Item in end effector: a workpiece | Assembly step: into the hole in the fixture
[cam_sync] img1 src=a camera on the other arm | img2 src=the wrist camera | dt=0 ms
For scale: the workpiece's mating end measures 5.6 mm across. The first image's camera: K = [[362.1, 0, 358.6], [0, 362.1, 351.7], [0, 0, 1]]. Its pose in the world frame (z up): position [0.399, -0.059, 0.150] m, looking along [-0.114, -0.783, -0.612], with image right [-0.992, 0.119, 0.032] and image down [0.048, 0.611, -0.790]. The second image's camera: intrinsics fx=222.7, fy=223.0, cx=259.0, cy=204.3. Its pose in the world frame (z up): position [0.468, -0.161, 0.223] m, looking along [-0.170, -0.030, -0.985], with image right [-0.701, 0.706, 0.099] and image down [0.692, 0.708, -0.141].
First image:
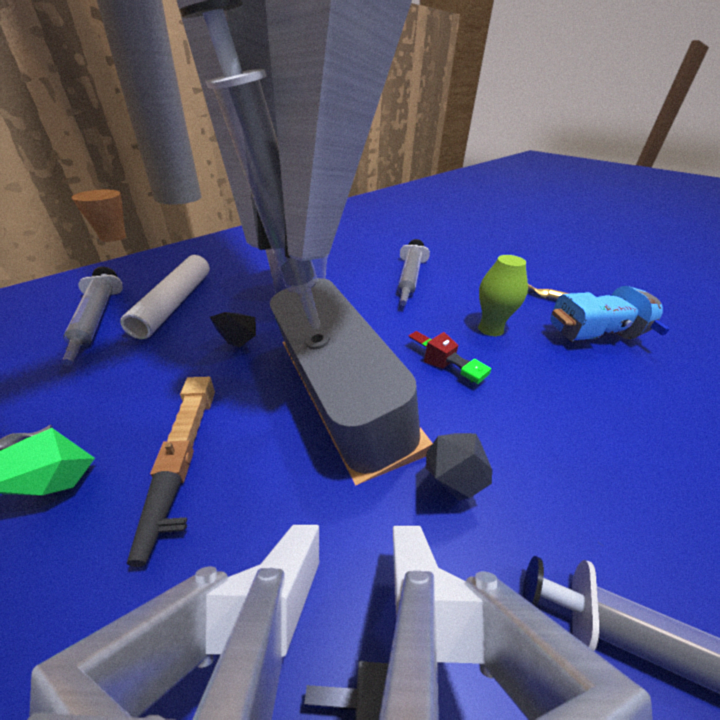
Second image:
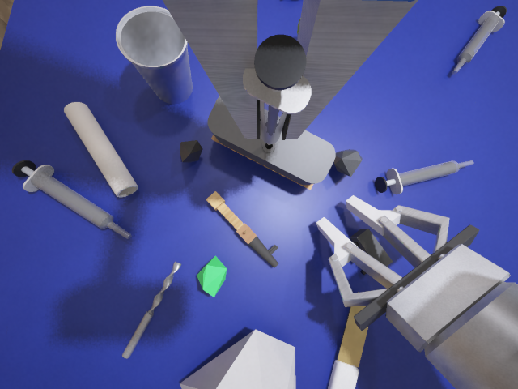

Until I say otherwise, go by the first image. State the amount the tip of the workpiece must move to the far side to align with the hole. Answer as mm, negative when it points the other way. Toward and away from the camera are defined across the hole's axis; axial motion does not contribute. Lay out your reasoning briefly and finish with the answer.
The first image: tip at x=315, y=326, hole at x=317, y=338
The second image: tip at x=269, y=142, hole at x=268, y=145
Let g be the gap along the axis, d the offset away from the first image's camera, and s the offset to the right in the first image
s ≈ 1.1 mm
In the first image it looks 5.4 mm out along the axis: 0.78 g + 0.62 d = 5.4
In the second image it looks -0.2 mm across the axis (right is positive): -0.91 d + 0.42 s = -0.2
Solving: g = 6.3 mm, d = 0.7 mm
Answer: -0.7
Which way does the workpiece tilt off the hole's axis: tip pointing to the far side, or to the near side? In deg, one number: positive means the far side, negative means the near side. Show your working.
If it were straight, the workpiece would be seen about 53° from end-on
It's seen about 54° from end-on
Its back end leans 54 - 53 = 1° to the far side, so its tip points to the near side
Answer: -1
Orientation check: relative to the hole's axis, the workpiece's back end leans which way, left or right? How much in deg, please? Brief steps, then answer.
Tip at x=315, y=326
50 mm back along its center line: x=280, y=218
If it were straight, that would be at x=281, y=218
The difference has a component of 1.2 px left
At about 2.8 px/mm, that's 1.2 / 2.8 = 0.4 mm
Its back end leans asin(0.4 / 50) = 0° that way
Answer: 0°
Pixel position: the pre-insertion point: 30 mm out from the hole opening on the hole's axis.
x=299, y=283
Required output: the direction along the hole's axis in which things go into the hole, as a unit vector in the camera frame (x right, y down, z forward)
[0.16, 0.72, 0.67]
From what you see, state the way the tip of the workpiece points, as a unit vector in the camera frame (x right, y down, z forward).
[0.17, 0.73, 0.66]
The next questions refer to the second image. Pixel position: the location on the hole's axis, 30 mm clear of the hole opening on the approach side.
x=270, y=136
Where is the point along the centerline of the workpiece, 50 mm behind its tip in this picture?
x=272, y=121
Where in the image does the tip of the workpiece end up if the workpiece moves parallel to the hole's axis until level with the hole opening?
x=269, y=143
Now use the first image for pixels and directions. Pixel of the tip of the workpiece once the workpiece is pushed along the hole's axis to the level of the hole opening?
x=319, y=336
